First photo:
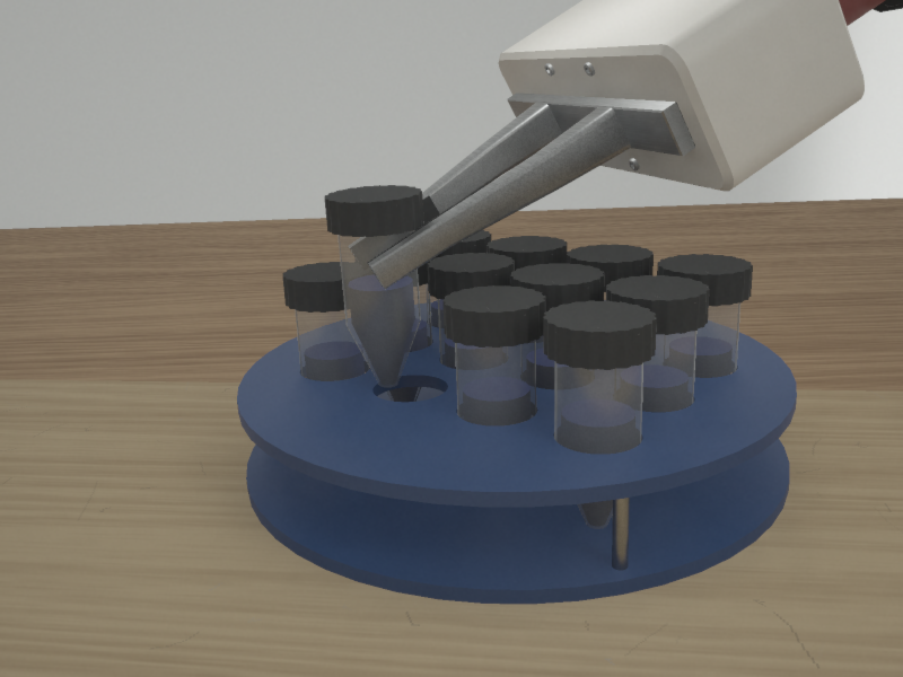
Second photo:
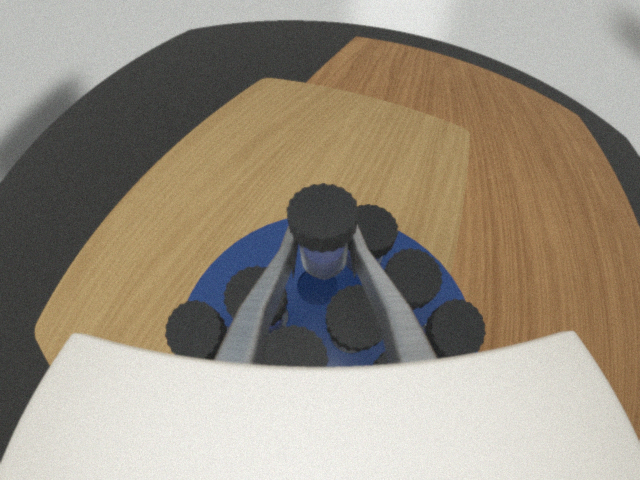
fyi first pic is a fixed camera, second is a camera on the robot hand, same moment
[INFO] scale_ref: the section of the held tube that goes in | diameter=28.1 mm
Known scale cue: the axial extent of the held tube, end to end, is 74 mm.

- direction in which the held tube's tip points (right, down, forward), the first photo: [0.05, 0.94, 0.33]
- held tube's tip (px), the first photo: (388, 384)
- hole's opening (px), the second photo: (317, 285)
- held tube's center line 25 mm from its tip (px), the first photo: (383, 322)
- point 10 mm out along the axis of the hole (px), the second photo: (317, 280)
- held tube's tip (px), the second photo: (324, 275)
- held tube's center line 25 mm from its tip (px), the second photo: (323, 258)
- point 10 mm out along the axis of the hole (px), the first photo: (409, 363)
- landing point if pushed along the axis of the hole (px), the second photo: (324, 276)
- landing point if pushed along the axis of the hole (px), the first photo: (388, 386)
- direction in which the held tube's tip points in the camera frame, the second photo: [0.03, 0.55, 0.84]
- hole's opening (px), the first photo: (410, 387)
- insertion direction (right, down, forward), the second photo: [0.01, 0.53, 0.85]

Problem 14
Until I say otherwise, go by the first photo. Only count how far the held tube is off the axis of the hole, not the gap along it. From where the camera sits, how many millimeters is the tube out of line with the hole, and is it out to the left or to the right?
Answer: 8.2 mm, to the left

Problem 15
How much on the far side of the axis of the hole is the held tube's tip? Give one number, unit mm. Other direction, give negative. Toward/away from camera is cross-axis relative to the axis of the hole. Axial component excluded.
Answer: +3.1

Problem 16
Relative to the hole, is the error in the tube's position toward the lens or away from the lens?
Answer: Away from the lens
